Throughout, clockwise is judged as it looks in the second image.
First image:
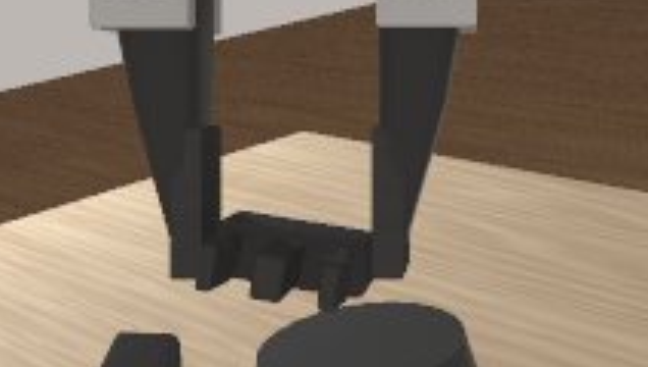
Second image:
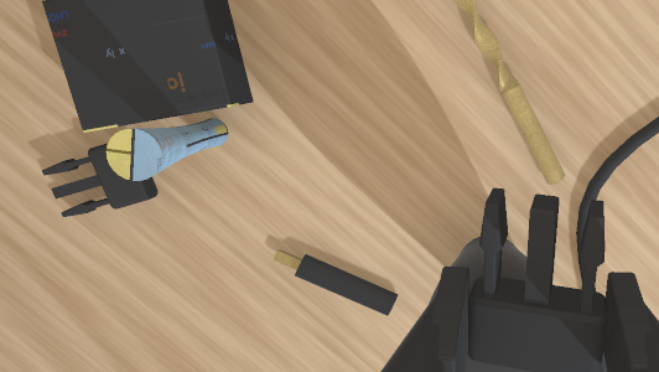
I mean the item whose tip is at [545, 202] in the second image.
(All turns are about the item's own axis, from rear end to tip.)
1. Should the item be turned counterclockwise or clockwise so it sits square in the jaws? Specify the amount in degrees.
counterclockwise, 9°
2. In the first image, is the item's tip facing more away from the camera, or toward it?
toward
